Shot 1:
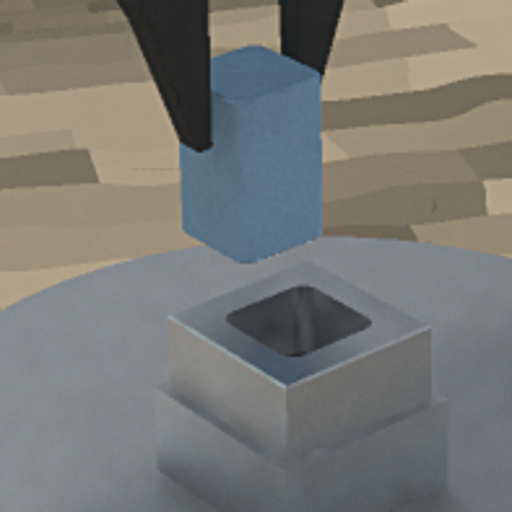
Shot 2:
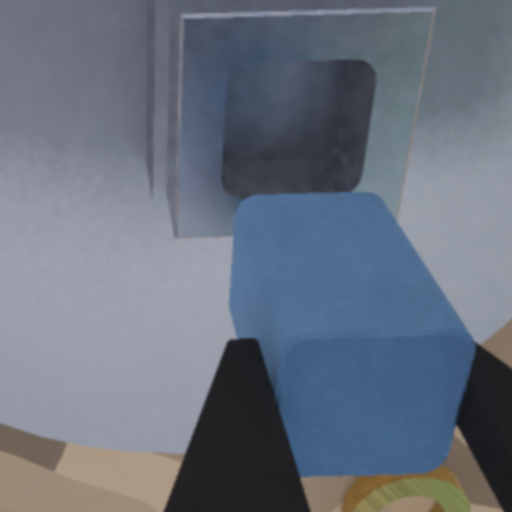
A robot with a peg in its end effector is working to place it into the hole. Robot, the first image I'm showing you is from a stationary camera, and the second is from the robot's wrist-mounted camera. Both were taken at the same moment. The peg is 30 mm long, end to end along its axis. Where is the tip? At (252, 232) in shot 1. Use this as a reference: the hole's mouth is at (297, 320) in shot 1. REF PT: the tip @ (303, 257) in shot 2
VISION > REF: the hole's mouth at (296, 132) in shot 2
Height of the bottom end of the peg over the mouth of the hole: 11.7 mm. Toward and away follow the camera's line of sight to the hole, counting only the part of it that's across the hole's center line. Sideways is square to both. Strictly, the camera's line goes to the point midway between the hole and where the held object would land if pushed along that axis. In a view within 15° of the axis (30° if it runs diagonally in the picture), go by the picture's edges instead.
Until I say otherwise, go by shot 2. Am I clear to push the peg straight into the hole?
Not yet. Move the peg 6 mm right and 10 mm to the near side. Then slide it straight in.
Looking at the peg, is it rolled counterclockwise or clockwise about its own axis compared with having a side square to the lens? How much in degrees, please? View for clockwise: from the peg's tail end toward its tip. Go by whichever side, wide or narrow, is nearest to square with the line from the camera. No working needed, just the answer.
clockwise, 25°
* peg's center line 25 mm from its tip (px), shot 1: (248, 97)
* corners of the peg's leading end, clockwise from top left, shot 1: (179, 230), (259, 199), (325, 234), (244, 266)
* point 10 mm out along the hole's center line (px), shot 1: (296, 267)
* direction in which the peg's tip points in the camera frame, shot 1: [0.08, 0.90, 0.42]
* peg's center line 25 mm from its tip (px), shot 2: (356, 381)
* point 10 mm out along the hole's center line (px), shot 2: (313, 163)
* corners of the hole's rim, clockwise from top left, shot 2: (227, 62), (380, 58), (359, 196), (220, 199)
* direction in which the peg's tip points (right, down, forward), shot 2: [-0.01, -0.53, 0.85]
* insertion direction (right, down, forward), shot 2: [-0.02, -0.53, 0.85]
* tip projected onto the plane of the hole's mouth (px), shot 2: (285, 214)
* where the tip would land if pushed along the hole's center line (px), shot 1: (253, 293)
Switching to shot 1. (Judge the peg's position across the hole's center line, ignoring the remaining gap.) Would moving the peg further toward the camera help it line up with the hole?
Yes
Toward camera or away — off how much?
9 mm away from the camera.
